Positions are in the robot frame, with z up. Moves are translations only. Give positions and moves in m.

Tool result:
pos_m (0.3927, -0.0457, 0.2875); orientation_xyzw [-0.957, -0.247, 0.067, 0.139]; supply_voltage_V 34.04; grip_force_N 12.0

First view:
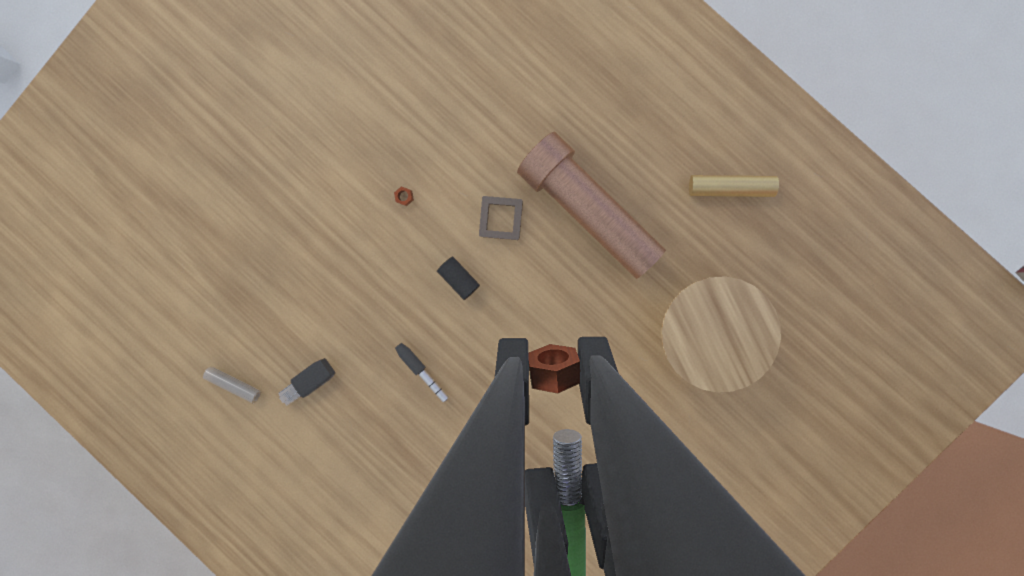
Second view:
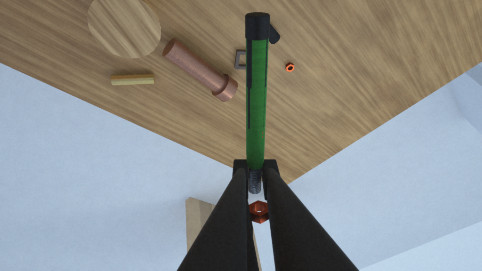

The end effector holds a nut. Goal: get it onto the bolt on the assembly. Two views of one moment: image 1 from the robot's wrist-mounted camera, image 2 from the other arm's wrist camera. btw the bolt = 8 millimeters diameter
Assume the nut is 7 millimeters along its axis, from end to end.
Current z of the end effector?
0.2875 m
